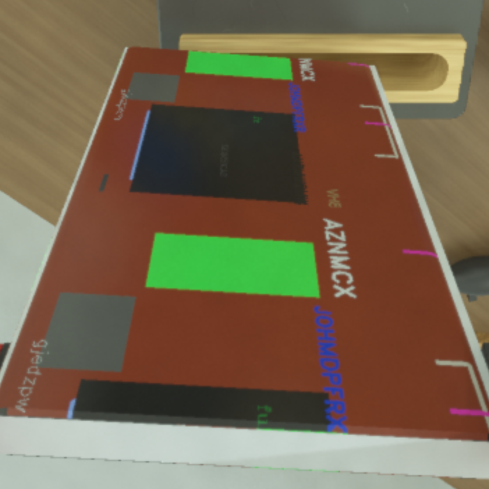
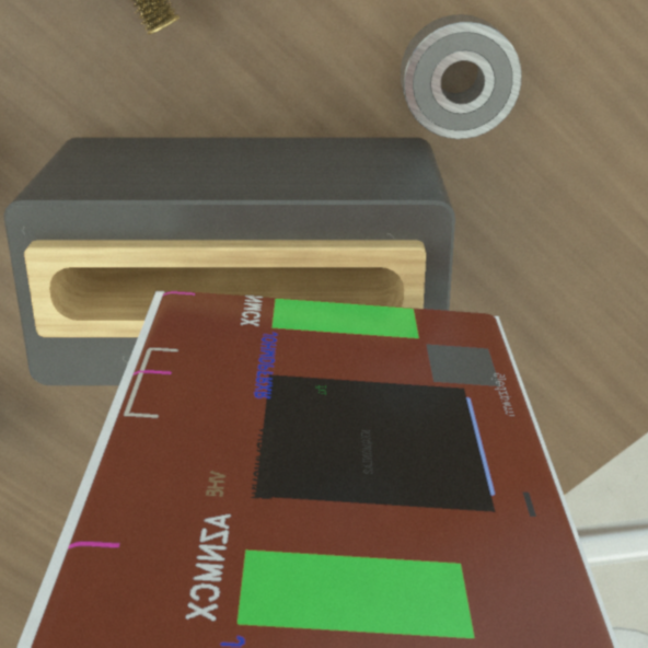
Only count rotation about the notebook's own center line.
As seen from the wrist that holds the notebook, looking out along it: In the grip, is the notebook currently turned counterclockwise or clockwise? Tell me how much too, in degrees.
clockwise, 4.7°
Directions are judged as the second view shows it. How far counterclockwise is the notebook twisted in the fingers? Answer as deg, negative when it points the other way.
-4.7
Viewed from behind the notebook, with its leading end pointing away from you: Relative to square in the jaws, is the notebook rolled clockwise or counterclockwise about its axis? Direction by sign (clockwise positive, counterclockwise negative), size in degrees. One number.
+4.7
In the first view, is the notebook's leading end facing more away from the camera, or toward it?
away
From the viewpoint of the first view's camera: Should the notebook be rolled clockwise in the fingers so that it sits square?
no
